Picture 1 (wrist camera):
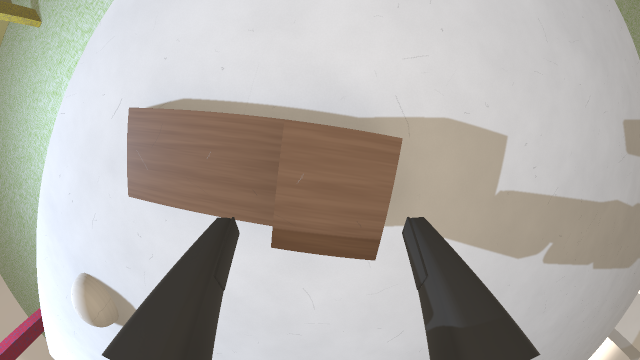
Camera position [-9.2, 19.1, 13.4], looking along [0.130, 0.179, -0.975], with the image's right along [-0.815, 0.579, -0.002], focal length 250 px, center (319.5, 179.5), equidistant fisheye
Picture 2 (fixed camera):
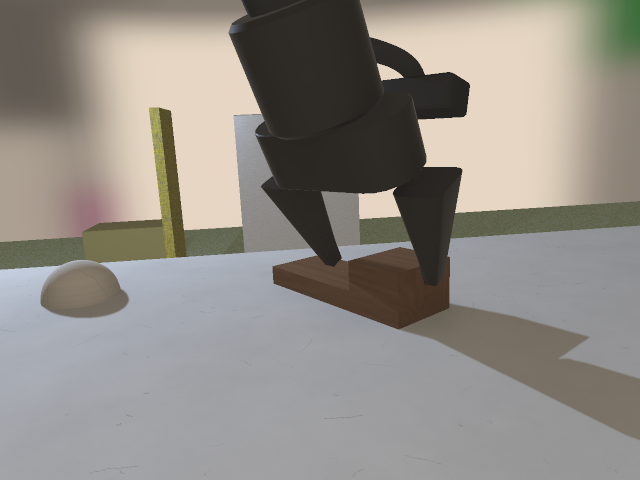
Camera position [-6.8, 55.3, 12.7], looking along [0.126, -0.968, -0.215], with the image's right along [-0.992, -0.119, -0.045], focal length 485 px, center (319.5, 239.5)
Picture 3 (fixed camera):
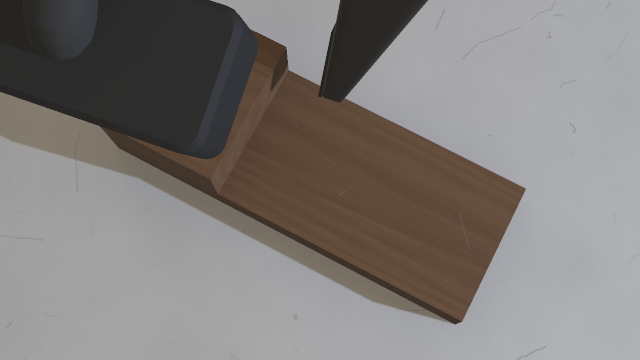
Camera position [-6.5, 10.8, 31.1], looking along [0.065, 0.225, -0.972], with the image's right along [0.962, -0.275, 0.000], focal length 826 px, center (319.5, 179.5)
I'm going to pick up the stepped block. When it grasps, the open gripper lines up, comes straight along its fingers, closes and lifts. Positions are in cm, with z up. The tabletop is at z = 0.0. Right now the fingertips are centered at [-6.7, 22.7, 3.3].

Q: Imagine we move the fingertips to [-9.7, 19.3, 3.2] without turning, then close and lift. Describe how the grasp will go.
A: It's held firmly, and lifts cleanly.

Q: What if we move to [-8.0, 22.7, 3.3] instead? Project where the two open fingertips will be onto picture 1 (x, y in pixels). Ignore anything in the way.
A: [258, 208] and [427, 207]

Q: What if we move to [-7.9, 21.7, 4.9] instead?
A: [229, 204] and [430, 203]

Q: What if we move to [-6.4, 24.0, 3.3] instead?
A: [250, 249] and [410, 248]
